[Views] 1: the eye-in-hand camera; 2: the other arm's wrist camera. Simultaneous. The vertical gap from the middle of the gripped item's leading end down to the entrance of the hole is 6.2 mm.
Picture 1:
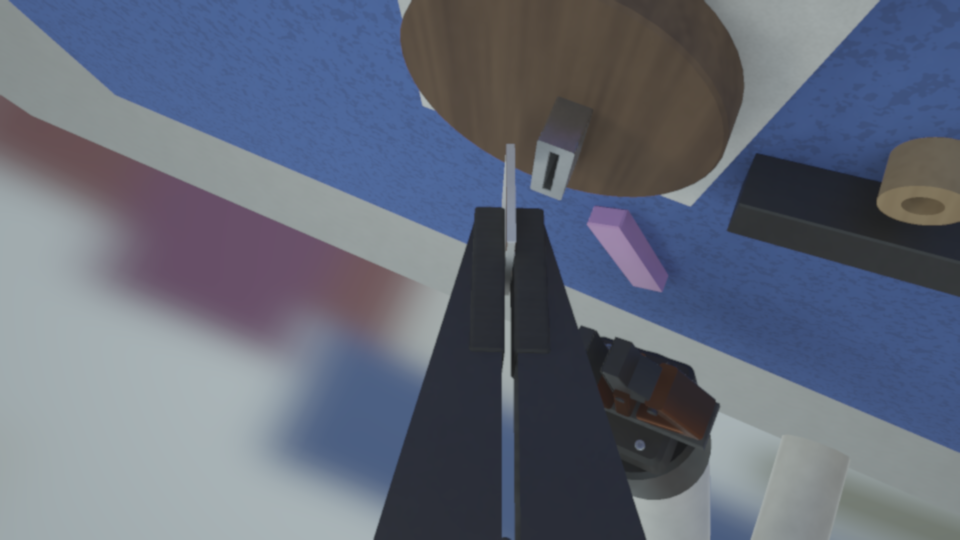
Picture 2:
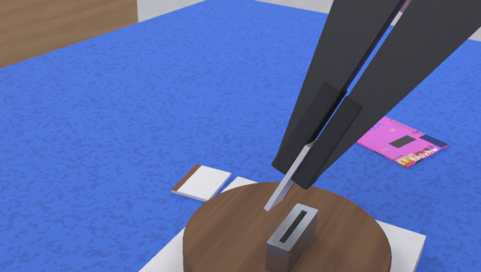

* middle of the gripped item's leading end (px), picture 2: [274, 203]
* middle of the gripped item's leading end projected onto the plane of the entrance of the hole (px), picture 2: [273, 214]

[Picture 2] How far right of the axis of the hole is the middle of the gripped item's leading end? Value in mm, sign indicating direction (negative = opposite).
-8.8

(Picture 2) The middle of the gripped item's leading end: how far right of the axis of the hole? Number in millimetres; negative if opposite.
-8.8
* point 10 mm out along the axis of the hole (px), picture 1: [537, 203]
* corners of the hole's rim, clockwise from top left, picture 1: [550, 151], [559, 155], [550, 191], [542, 188]
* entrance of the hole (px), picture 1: [550, 173]
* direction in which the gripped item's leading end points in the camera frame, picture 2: [-0.50, 0.81, 0.30]
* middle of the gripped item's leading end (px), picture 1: [507, 175]
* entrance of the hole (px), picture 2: [293, 225]

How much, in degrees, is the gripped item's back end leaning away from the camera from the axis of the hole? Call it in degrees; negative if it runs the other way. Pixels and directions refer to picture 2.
11

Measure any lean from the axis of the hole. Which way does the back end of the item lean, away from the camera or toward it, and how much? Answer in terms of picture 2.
Away from the camera, 11 degrees.

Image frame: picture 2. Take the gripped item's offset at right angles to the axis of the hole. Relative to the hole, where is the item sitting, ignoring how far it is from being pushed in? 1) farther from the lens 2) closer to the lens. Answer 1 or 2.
1
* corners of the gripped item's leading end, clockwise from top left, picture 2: [263, 208], [280, 195], [284, 198], [267, 211]

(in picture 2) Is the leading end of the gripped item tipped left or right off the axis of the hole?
left

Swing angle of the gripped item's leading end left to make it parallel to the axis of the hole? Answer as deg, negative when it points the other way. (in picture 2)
-27
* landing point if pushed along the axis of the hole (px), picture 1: [516, 156]

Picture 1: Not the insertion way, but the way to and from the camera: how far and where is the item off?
1.3 mm too close to the camera

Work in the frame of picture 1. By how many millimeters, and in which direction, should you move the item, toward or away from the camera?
1.3 mm away from the camera

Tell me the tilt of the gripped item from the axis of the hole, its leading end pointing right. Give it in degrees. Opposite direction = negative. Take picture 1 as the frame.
-19

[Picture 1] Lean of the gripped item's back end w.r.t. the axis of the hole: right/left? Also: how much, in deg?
19° right

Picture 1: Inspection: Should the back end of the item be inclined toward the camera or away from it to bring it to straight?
The back end should be inclined 22° away from the camera.

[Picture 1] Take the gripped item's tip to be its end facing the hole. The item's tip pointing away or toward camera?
away
